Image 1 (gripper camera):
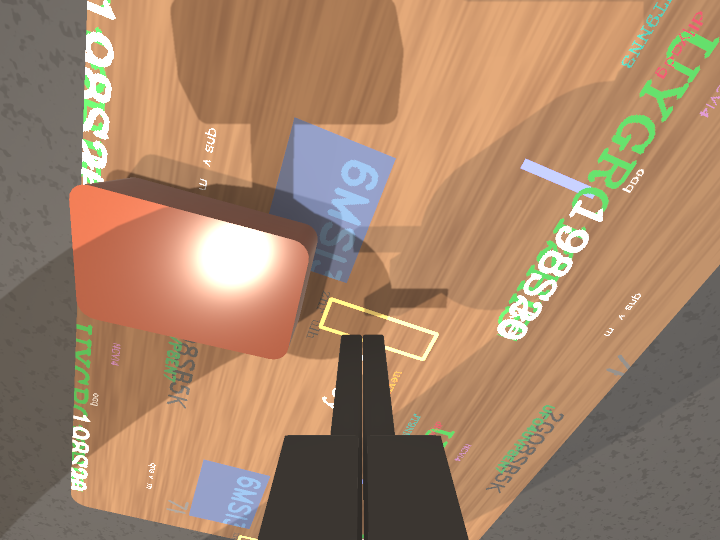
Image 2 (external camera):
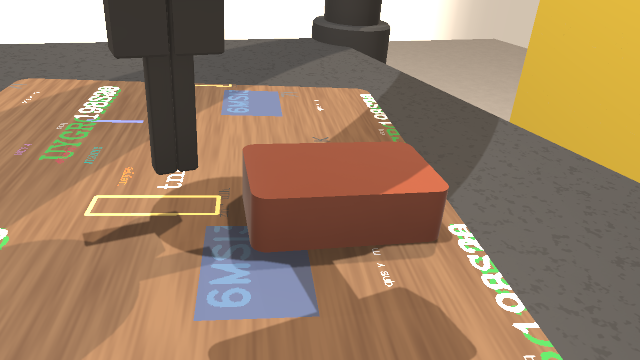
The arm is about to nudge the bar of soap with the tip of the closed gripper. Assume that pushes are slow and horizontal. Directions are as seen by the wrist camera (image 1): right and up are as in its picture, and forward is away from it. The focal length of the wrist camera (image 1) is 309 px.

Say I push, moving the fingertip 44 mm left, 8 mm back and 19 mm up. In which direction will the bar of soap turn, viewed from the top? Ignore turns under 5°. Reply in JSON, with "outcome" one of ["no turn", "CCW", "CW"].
{"outcome": "no turn"}

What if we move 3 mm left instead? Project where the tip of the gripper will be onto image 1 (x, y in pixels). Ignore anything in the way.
(354, 342)
